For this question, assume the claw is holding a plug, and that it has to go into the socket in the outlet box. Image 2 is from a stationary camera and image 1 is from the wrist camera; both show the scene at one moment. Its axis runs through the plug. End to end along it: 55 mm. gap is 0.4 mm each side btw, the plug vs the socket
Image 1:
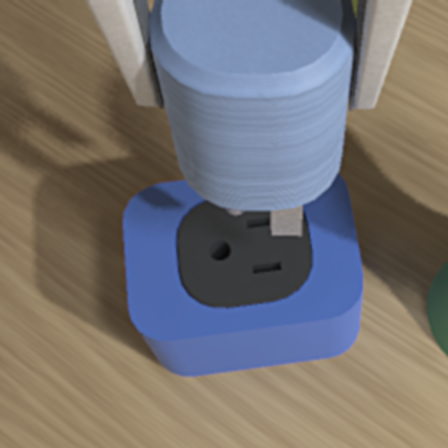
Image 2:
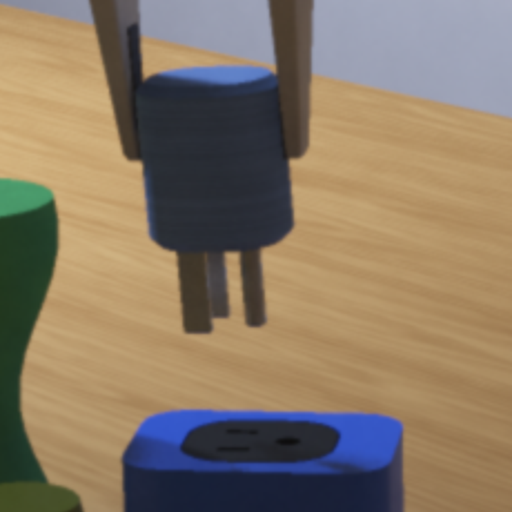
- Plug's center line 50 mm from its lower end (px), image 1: (253, 34)
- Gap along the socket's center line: 24.8 mm

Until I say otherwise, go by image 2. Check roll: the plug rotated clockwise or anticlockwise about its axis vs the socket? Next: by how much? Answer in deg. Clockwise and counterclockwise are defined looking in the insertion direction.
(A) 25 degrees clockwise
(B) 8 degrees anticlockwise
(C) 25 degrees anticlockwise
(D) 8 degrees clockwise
D
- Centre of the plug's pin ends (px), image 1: (263, 206)
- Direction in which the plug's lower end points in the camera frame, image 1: [-0.01, 0.30, 0.95]
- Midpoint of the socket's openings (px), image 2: (261, 440)
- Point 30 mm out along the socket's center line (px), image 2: (257, 307)
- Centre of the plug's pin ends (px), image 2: (230, 325)
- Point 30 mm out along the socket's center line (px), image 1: (227, 181)
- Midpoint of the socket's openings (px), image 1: (243, 247)

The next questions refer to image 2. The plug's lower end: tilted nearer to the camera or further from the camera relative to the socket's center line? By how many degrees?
Nearer, 1 degree
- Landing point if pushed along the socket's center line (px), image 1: (272, 258)

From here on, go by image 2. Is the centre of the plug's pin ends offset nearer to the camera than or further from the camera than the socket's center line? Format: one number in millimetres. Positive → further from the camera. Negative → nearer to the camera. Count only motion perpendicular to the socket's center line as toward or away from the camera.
5.2

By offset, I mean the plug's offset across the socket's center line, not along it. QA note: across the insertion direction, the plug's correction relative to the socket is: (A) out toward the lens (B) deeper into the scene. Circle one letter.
A
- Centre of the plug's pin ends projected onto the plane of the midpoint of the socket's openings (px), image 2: (233, 434)
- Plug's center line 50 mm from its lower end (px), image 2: (210, 96)

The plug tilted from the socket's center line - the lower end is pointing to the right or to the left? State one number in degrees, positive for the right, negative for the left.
3

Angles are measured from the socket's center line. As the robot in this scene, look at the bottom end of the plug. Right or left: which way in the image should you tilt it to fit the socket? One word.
left
